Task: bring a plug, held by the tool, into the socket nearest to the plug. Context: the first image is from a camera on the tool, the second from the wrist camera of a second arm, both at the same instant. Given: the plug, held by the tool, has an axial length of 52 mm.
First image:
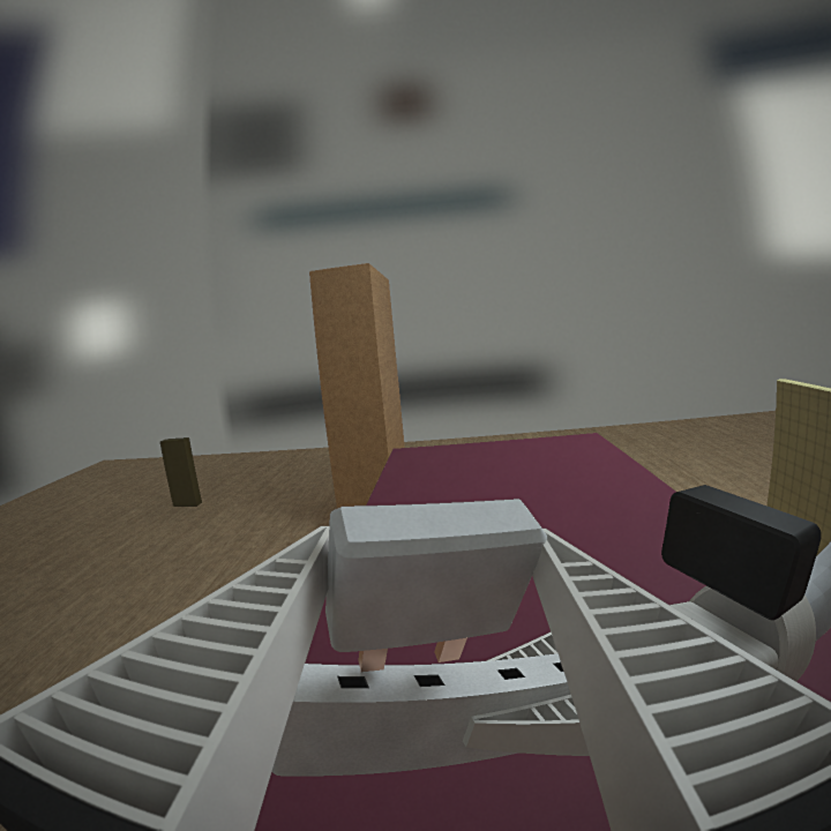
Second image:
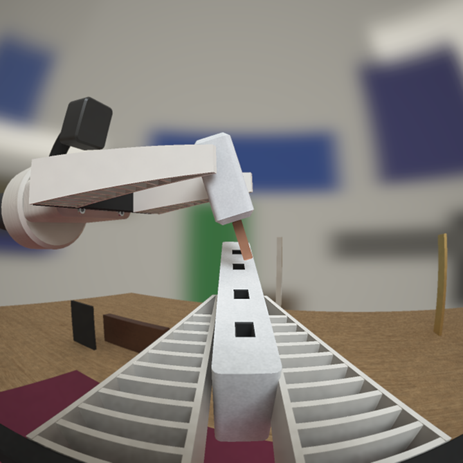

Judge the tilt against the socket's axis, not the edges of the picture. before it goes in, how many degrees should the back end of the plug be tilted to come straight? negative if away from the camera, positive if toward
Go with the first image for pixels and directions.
-21°
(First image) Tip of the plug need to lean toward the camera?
Yes
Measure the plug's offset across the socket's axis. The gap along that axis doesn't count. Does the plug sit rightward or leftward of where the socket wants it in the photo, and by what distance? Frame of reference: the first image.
Rightward, 3 mm
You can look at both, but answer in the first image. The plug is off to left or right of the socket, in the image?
Right
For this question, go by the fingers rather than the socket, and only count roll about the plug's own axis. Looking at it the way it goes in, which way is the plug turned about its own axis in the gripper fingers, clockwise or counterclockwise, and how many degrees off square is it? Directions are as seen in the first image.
17° counterclockwise
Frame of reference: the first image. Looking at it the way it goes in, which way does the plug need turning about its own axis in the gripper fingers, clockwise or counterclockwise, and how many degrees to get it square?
17° clockwise
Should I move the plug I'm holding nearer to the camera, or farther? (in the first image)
I should move it nearer.
